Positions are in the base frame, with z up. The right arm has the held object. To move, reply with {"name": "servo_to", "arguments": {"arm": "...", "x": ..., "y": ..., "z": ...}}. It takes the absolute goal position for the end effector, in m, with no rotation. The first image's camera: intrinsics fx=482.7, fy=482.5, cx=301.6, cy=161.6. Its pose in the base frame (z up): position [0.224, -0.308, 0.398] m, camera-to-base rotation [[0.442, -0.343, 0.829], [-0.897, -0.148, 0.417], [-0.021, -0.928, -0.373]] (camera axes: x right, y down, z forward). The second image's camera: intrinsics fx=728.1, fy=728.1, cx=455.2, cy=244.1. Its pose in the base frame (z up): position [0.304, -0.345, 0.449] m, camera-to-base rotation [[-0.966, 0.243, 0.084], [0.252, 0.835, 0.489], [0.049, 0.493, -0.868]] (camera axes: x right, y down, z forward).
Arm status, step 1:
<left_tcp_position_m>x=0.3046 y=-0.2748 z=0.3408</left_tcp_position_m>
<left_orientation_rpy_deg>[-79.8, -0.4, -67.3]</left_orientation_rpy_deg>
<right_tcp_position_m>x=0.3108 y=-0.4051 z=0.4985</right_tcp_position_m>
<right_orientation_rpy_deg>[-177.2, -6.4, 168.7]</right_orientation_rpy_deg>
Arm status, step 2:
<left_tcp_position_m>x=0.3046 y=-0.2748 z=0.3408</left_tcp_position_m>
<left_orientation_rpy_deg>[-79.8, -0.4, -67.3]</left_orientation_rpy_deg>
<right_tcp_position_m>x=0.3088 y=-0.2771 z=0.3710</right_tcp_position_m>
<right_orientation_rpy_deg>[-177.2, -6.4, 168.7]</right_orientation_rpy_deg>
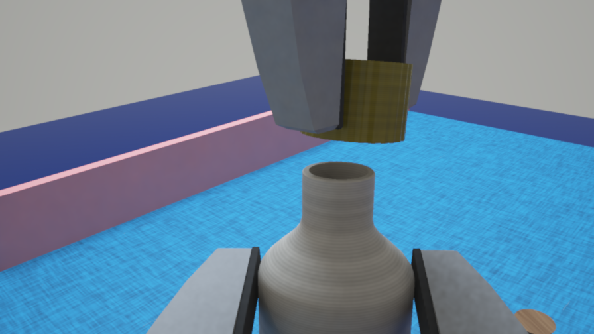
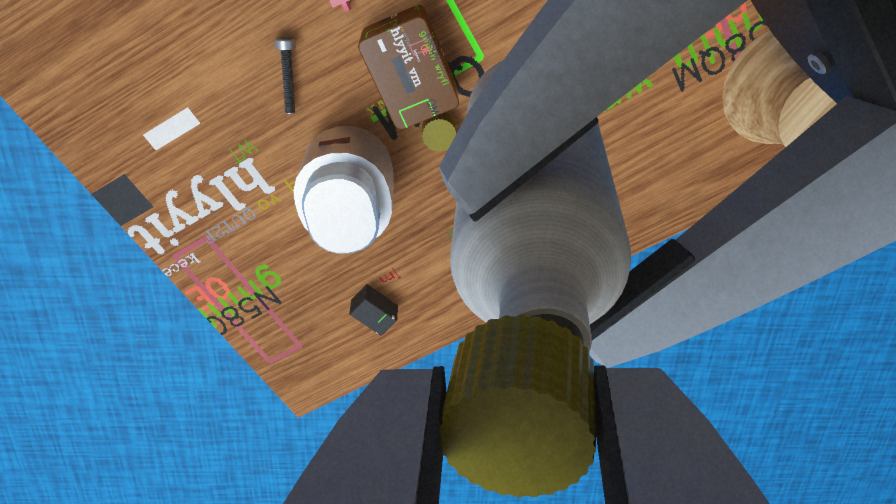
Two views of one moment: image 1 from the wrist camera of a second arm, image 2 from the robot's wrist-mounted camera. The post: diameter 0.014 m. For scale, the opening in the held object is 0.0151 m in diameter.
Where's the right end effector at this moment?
x=0.3088 y=-0.2771 z=0.3710
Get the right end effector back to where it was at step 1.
{"name": "servo_to", "arguments": {"arm": "right", "x": 0.3108, "y": -0.4051, "z": 0.4985}}
